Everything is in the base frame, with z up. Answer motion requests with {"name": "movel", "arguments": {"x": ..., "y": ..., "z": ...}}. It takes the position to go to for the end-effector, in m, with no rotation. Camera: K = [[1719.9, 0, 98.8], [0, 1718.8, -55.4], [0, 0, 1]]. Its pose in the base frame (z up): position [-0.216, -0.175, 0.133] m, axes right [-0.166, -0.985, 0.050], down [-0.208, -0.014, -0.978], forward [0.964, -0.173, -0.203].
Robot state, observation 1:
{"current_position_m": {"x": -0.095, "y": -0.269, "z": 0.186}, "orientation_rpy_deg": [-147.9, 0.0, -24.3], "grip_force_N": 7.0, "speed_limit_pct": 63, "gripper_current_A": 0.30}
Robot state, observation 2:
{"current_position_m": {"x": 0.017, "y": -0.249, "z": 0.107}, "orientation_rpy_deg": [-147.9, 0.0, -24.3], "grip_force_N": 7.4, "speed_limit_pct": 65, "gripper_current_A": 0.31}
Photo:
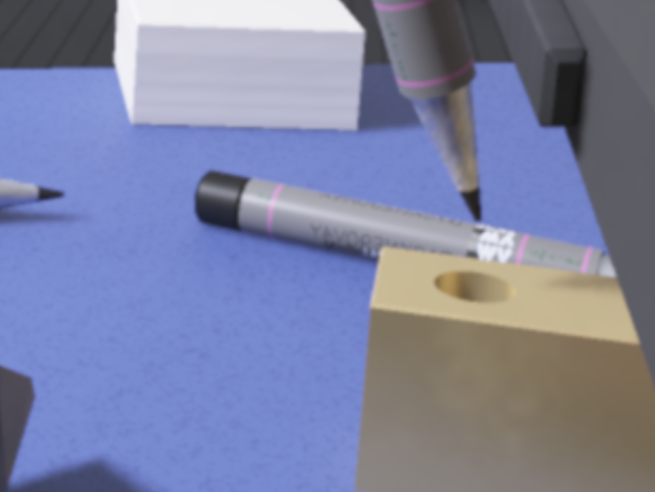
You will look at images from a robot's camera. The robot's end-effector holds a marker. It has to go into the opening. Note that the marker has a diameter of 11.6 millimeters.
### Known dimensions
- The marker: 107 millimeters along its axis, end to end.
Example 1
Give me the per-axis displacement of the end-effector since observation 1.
{"x": 0.112, "y": 0.020, "z": -0.079}
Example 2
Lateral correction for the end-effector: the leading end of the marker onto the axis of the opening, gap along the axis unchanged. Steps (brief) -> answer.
Now at {"x": 0.017, "y": -0.249, "z": 0.107}
Move by {"x": 0.001, "y": -0.001, "z": 0.000}
x: 0.017 + 0.001 = 0.018
y: -0.249 - 0.001 = -0.250
z: 0.107 + 0.000 = 0.107
Answer: {"name": "movel", "arguments": {"x": 0.018, "y": -0.250, "z": 0.107}}
